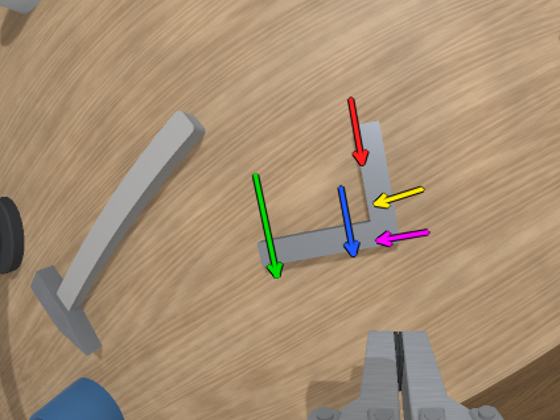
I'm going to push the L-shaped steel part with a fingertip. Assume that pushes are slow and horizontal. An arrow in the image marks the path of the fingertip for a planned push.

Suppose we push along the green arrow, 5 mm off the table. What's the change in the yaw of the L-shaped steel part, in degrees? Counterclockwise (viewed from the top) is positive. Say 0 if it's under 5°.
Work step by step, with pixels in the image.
The push goes from (255, 175) to (276, 275).
In the image, it goes mostly down.
The center of mass is at (346, 213).
The push's line passes left of the center of mass.
Pushing down, left of the center of mass, turns it counterclockwise.
Answer: 27
